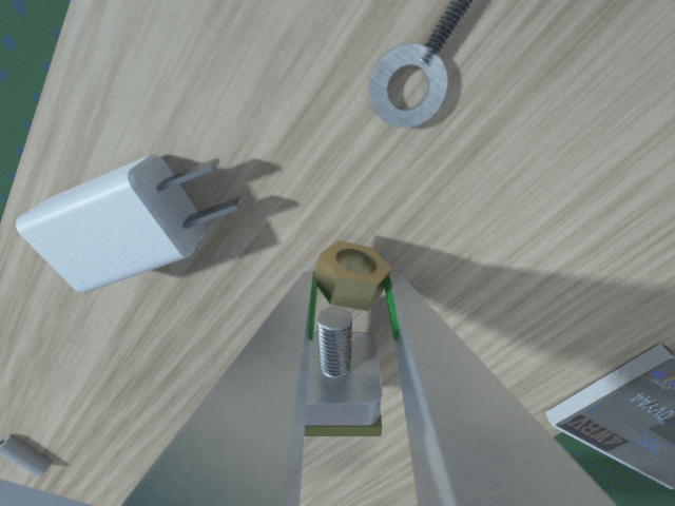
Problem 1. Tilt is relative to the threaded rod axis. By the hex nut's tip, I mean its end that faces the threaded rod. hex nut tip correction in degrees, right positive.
14.2
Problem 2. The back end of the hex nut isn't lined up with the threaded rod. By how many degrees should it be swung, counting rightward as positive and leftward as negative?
-14.2°
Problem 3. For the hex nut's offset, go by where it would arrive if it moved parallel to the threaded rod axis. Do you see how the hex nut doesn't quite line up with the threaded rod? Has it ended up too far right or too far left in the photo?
It's ended up too far right.
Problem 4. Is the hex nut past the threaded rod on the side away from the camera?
No
